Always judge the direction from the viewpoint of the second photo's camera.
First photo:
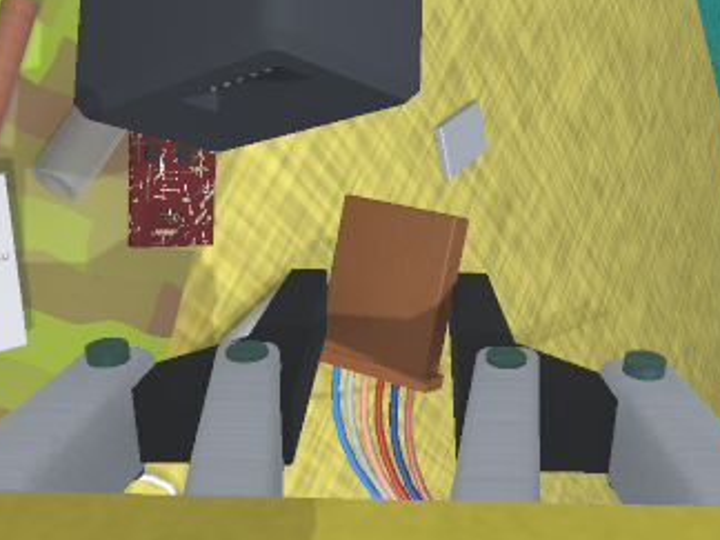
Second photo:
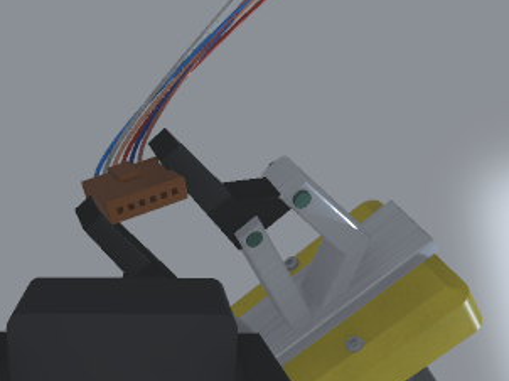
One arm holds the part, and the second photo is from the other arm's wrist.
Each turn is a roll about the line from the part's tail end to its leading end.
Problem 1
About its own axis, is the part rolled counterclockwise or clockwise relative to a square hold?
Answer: Clockwise

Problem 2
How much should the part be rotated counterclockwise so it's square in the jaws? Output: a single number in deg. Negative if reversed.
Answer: 26
